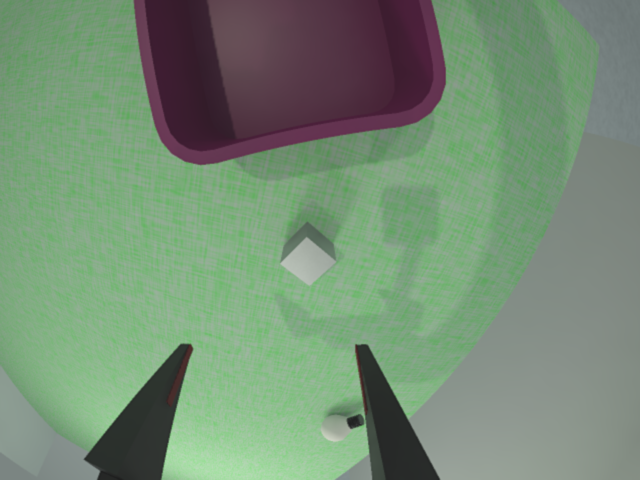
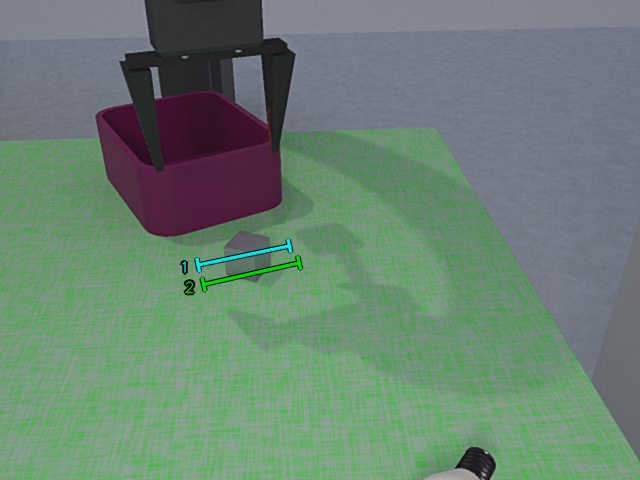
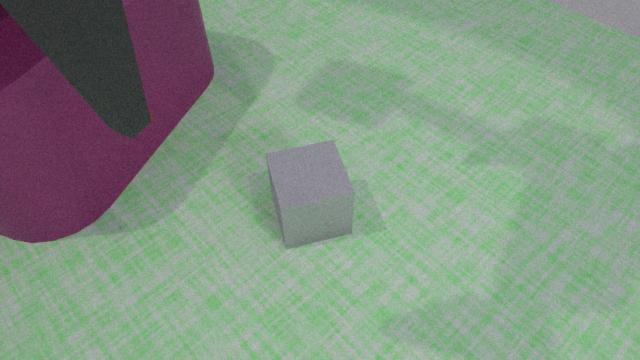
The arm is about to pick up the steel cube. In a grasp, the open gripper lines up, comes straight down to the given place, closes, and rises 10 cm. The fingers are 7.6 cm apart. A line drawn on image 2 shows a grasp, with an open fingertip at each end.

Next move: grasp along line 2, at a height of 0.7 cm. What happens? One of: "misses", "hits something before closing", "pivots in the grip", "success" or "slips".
slips
